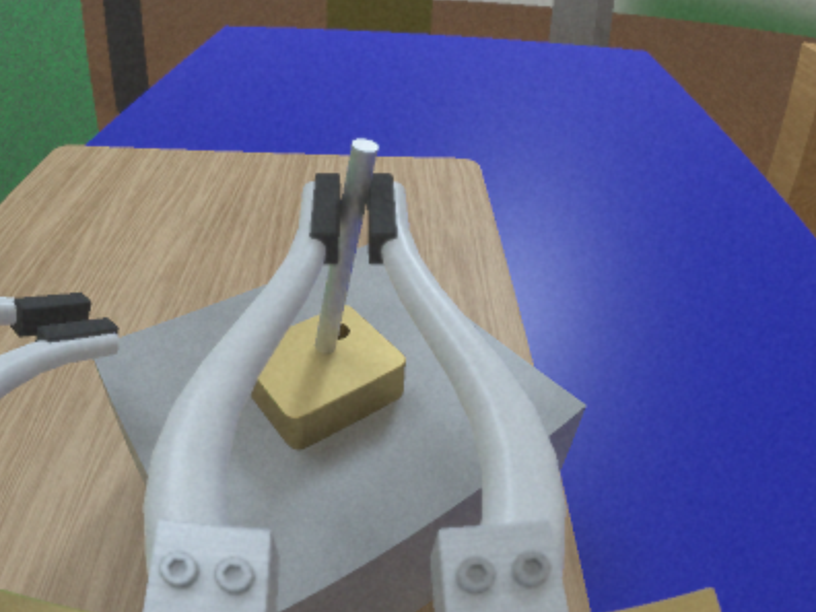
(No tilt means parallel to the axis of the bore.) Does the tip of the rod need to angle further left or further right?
Further right

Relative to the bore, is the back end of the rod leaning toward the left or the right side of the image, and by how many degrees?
Toward the right side, 9 degrees

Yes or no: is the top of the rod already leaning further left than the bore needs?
no

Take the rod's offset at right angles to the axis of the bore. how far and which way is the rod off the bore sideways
4 mm left

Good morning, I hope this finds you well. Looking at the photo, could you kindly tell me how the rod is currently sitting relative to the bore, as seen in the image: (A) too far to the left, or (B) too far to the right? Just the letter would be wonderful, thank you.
A

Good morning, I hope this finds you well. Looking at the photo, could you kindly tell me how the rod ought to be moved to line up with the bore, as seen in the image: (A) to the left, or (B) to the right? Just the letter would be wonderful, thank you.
B

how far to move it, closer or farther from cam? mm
farther, 7 mm

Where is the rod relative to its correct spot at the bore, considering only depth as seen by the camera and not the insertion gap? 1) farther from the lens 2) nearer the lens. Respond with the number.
2
